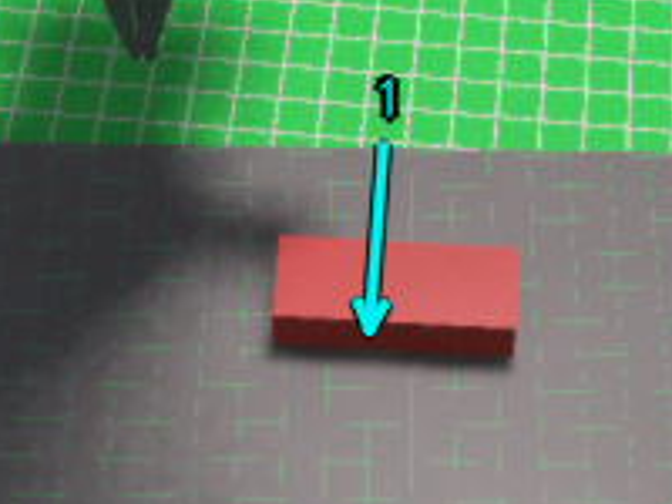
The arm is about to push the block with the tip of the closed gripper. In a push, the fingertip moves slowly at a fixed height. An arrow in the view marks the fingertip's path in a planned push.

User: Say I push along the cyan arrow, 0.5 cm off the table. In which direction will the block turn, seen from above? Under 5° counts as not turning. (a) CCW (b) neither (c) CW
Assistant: a
